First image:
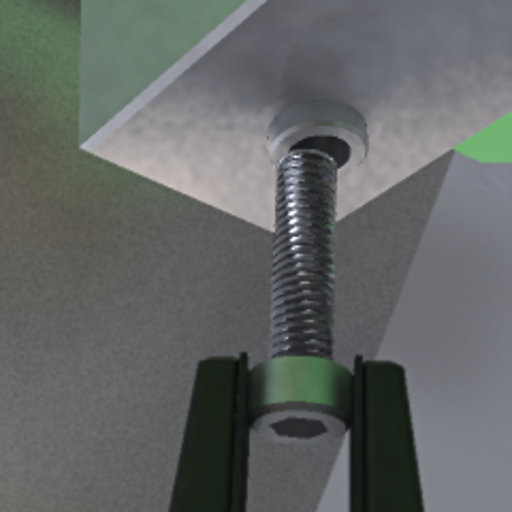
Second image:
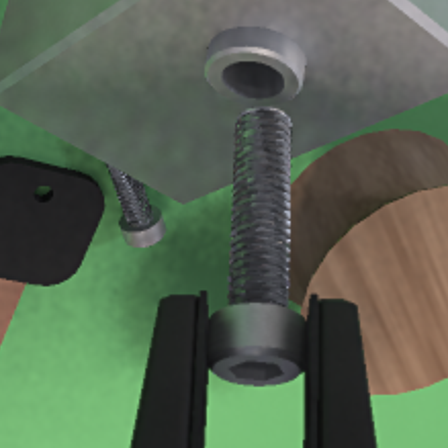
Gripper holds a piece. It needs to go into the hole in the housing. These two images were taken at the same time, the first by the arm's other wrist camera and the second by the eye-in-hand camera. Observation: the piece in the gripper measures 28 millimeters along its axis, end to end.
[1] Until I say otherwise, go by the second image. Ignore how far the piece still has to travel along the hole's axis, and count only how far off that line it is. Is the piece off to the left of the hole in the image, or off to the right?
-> It's off to the right.
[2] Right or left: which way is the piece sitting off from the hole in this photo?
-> right
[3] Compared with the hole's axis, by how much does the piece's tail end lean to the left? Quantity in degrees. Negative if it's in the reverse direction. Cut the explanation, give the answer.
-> -6
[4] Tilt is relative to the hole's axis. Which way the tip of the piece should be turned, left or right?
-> It should be turned to the right.
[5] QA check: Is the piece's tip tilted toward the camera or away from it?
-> The tip is tilted 2° away from the camera.
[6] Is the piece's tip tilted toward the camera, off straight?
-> No.
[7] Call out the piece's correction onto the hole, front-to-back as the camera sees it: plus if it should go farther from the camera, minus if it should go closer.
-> -2.6 mm
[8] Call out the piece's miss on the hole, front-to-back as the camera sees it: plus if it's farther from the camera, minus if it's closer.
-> +2.6 mm
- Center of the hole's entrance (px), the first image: (319, 155)
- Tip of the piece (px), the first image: (306, 165)
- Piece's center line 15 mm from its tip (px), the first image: (303, 300)
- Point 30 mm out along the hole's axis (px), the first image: (348, 429)
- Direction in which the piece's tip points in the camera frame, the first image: [0.03, -0.90, 0.44]
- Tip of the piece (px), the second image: (263, 121)
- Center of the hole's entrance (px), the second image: (253, 80)
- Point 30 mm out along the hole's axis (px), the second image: (209, 352)
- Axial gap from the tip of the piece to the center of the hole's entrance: 3.1 mm
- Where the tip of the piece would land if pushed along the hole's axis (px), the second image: (267, 97)
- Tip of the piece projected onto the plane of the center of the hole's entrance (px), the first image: (304, 139)
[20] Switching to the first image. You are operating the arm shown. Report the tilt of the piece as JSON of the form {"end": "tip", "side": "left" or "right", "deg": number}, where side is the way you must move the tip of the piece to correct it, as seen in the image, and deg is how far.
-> {"end": "tip", "side": "left", "deg": 6}
